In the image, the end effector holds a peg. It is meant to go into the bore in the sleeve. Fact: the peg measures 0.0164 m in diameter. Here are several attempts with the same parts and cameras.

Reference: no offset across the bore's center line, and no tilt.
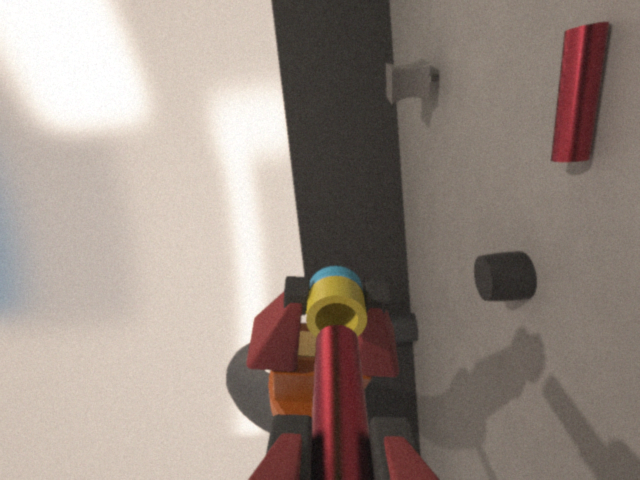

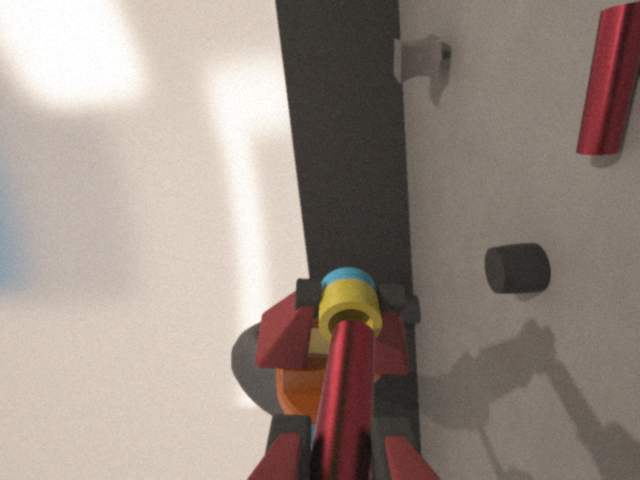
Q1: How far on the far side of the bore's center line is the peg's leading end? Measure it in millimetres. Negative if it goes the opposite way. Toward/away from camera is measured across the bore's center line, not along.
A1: -1.9
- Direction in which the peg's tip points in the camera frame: [0.16, -0.51, 0.84]

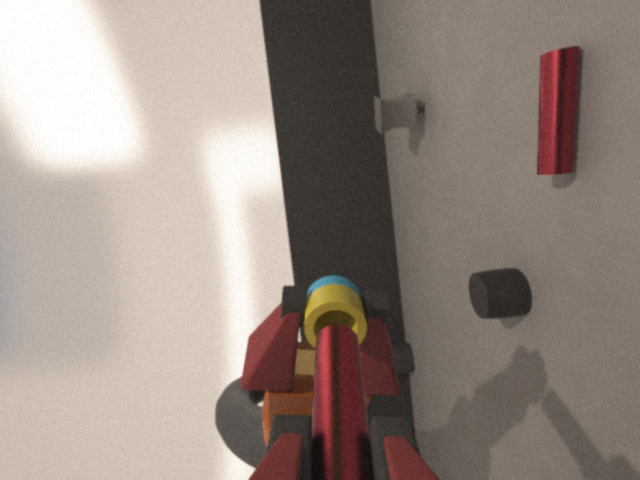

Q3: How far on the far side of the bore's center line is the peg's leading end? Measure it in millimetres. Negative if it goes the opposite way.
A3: -0.1

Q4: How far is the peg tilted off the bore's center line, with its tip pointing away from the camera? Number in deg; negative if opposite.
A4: -6
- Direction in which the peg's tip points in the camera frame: [0.02, -0.45, 0.89]

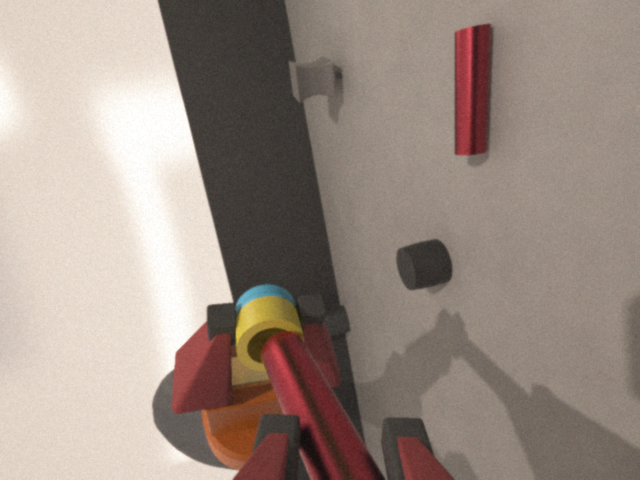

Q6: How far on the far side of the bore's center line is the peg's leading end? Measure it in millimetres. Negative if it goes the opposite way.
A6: +0.7

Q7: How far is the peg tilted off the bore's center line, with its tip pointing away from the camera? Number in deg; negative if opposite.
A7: 0
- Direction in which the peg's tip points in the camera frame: [-0.43, -0.40, 0.81]

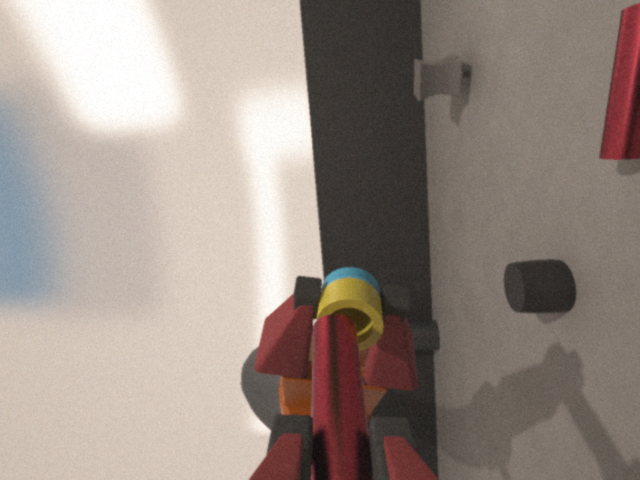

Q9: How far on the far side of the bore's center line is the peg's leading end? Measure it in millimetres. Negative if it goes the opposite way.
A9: 0.0

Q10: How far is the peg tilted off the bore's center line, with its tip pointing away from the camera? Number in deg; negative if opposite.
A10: -9
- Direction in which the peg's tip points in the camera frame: [0.00, -0.58, 0.81]

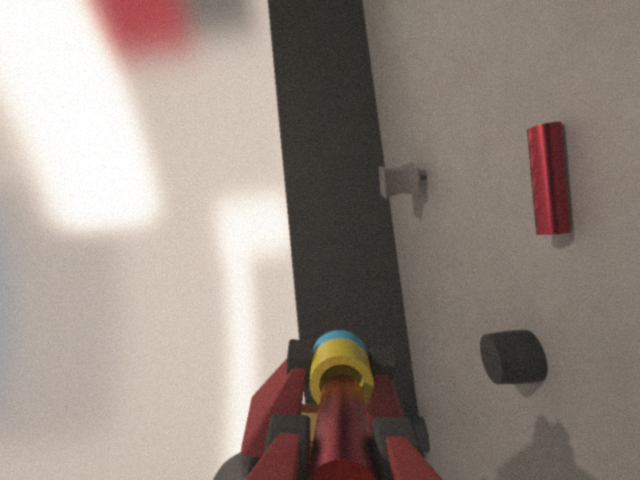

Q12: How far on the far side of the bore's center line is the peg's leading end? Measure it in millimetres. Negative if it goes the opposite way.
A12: +2.3

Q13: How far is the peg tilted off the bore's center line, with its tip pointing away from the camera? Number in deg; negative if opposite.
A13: +16
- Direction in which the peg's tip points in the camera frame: [0.06, 0.11, 0.99]

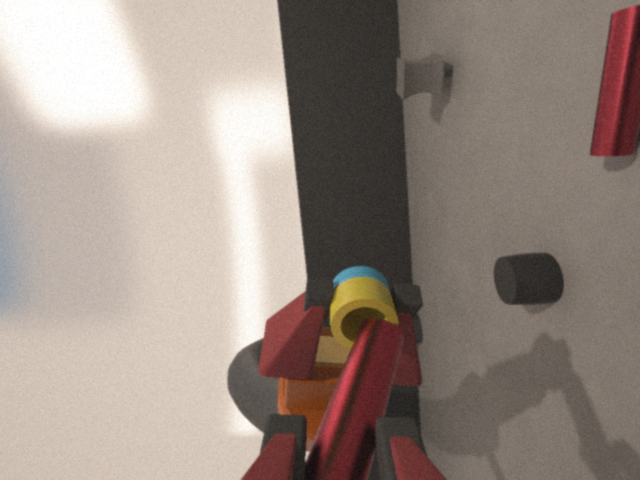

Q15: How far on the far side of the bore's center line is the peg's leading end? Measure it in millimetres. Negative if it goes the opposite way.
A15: +1.7

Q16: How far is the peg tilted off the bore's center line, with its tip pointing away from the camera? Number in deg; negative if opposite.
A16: -5
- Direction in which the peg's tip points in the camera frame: [0.39, -0.55, 0.74]

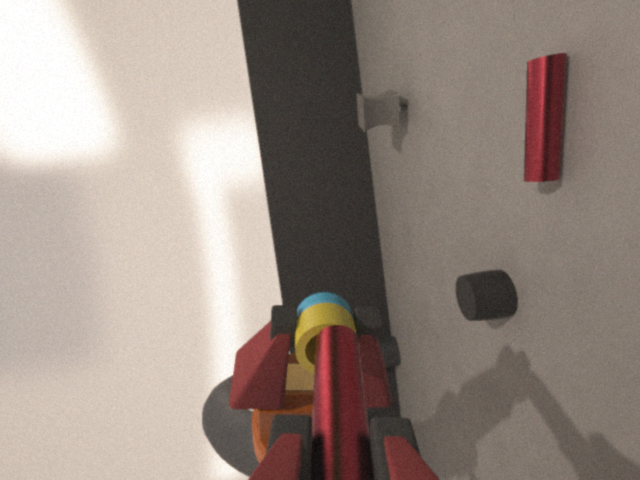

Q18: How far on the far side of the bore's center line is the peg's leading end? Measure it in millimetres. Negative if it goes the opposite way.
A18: -5.0

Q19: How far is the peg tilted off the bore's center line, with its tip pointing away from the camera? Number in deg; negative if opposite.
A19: -4
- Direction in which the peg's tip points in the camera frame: [0.02, -0.45, 0.89]
